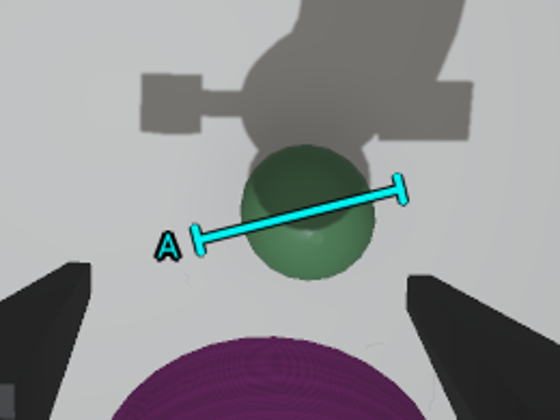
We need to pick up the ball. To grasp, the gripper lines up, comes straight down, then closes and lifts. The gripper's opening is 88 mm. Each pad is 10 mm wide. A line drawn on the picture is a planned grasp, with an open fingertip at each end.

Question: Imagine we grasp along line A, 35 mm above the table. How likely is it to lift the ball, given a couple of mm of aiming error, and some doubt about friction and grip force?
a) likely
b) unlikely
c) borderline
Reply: a
